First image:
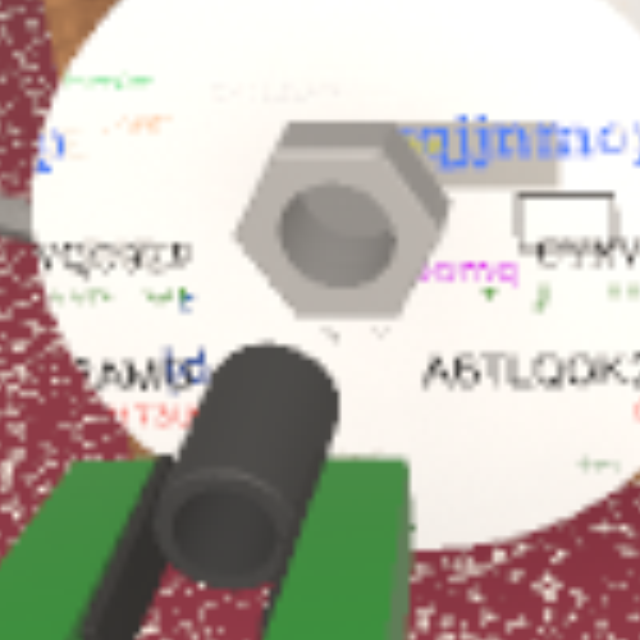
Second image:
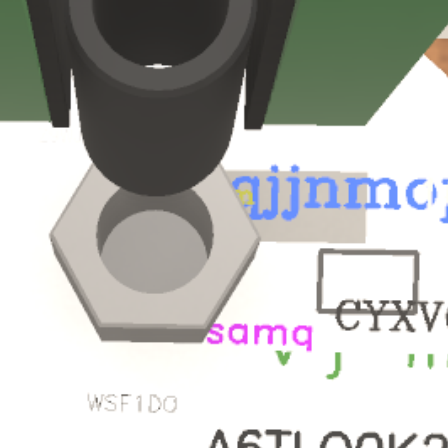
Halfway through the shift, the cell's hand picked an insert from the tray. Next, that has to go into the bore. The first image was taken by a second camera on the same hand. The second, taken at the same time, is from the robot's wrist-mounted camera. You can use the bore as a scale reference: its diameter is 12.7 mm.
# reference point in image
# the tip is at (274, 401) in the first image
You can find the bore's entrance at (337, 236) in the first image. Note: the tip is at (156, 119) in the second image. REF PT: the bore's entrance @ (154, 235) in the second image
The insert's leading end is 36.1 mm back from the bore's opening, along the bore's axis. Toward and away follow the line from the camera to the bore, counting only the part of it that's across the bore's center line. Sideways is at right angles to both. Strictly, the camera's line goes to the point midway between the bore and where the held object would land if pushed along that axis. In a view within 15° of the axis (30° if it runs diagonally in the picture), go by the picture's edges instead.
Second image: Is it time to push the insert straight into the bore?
Yes. It's lined up and straight, so guide it straight in.
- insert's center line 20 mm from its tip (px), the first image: (230, 519)
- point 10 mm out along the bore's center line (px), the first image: (322, 277)
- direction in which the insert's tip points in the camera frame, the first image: [-0.02, -0.52, 0.86]
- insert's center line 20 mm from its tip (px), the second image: (159, 12)
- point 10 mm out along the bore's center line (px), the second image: (155, 209)
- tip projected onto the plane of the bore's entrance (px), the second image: (153, 235)
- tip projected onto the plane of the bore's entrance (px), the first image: (336, 236)
